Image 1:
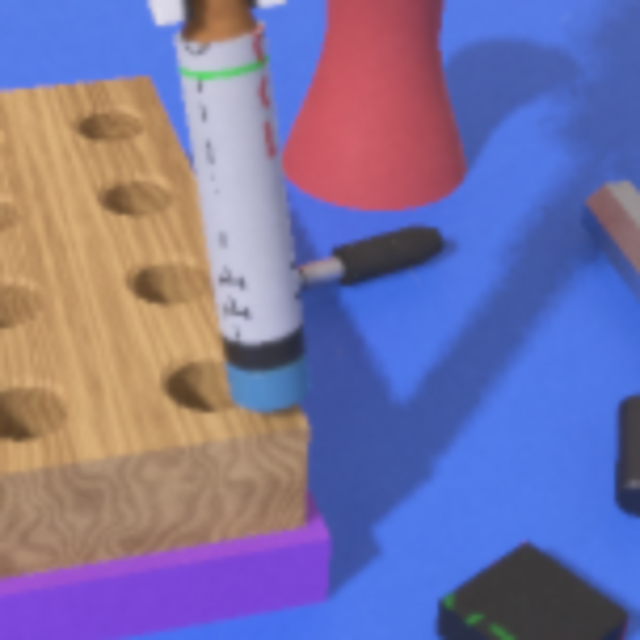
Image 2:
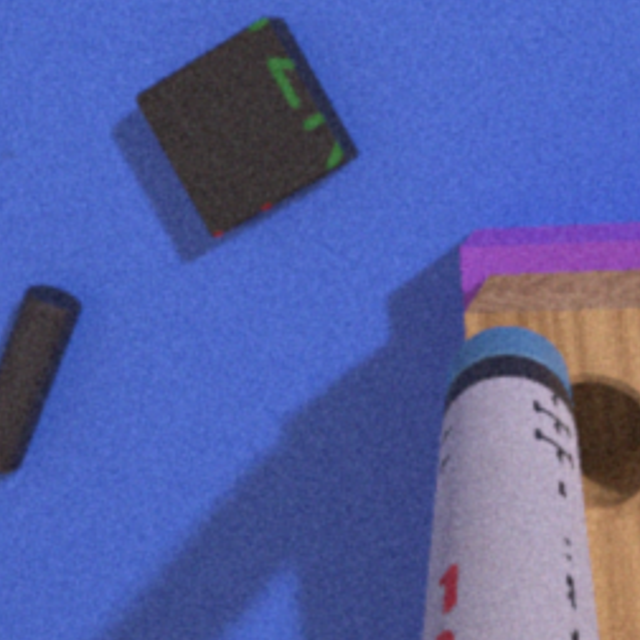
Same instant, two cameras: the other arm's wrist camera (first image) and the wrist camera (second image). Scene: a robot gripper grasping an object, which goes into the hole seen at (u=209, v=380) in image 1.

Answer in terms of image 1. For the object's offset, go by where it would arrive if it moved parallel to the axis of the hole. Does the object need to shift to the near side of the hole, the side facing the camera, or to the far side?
far
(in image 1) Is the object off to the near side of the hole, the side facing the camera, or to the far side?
near
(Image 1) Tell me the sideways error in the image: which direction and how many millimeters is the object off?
Right, 12.3 mm
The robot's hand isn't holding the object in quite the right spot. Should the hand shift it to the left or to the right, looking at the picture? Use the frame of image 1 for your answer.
It should shift it to the left.
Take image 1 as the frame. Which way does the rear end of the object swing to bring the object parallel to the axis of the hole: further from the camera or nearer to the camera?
Nearer
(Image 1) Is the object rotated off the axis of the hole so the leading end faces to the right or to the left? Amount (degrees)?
8 deg right
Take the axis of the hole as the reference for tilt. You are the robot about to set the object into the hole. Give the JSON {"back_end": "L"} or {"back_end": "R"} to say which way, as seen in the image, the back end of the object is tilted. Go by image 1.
{"back_end": "L"}
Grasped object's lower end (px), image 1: x=271, y=393
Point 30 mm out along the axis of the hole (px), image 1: x=209, y=255
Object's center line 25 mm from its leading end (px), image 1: x=254, y=279
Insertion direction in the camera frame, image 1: [0.00, 0.82, 0.58]
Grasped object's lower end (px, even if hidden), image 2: x=507, y=379
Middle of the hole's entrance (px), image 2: x=591, y=449
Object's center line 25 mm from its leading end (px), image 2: x=508, y=478
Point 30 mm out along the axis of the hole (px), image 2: x=578, y=538
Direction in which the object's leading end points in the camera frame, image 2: [0.08, -0.26, 0.96]
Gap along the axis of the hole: 2.6 mm
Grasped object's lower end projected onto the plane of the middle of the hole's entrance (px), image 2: x=509, y=373
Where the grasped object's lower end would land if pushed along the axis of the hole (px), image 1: x=270, y=404
